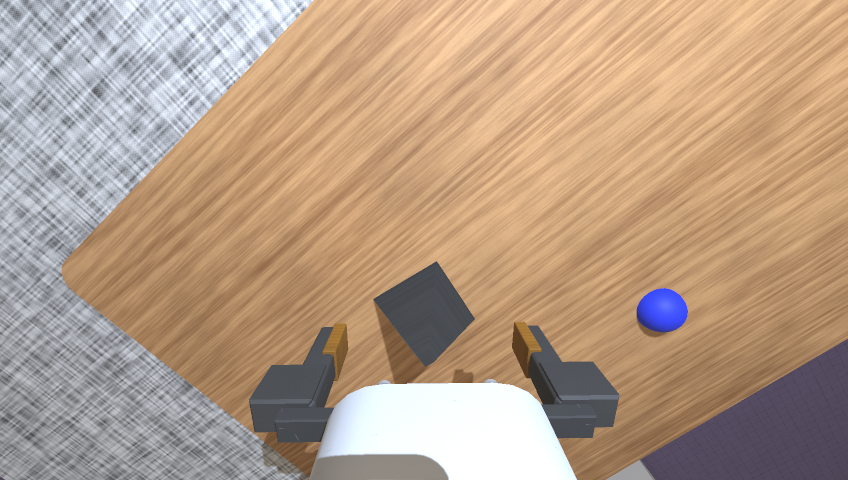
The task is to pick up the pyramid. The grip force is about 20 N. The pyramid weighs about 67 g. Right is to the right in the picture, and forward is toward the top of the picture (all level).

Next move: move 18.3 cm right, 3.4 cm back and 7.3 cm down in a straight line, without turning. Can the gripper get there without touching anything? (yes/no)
yes
